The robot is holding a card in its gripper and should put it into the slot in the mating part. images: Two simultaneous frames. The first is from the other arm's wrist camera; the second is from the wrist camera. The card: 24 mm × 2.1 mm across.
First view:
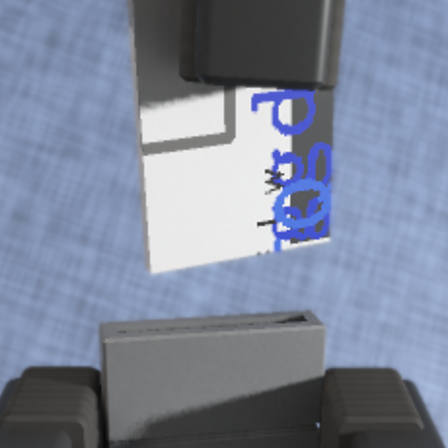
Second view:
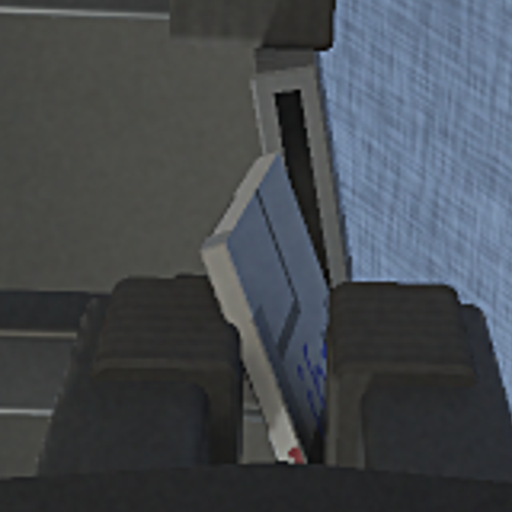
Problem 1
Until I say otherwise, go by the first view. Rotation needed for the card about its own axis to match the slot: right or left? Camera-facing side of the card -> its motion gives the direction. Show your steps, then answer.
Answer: Across its leading end, its midline runs from (148, 272) to (325, 239)
Matched to the slot, that would run from (144, 265) to (332, 245)
So it's rolled about 11° right
=> Left

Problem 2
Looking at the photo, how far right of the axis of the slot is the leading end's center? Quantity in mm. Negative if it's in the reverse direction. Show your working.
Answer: Leading end at (240, 255), slot at (212, 323)
Gap along the axis ≈ 8.9 mm
Pushed straight in, it lands at (238, 322)
Its miss has a component of 26.0 px right
Scale that way ≈ 7.83 px/mm
Offset = 26.0 / 7.83 = 3.3 mm
=> 3.3

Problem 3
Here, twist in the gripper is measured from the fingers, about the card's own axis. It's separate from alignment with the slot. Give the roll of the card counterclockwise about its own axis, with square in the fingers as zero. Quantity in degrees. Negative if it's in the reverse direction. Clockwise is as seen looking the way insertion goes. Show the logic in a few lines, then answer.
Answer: Across its leading end, its midline runs from (148, 272) to (325, 239)
Square in the fingers, that would run from (143, 258) to (336, 252)
So it's rolled about 21° counterclockwise
=> 21

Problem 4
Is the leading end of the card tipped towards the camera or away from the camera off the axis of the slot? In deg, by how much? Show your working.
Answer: Leading end at (240, 255)
20 mm back along its center line: (237, 92)
If it were straight, that would be at (242, 88)
The difference has a component of 2.6 px towards the camera
At about 1.11 px/mm, that's 2.6 / 1.11 = 2.3 mm
Its rear end leans asin(2.3 / 20) = 7° that way, so its leading end points away from the camera
=> 7 degrees away
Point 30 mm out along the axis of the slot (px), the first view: (214, 78)
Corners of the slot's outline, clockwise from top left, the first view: (115, 325), (302, 314), (308, 321), (117, 333)
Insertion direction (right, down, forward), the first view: [-0.02, 0.92, 0.40]
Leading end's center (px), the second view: (310, 271)
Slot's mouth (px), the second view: (306, 211)
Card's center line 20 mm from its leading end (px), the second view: (285, 340)
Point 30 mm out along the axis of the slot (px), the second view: (308, 316)
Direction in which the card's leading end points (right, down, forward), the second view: [0.09, -0.31, 0.95]
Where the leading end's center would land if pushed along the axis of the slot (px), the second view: (309, 243)
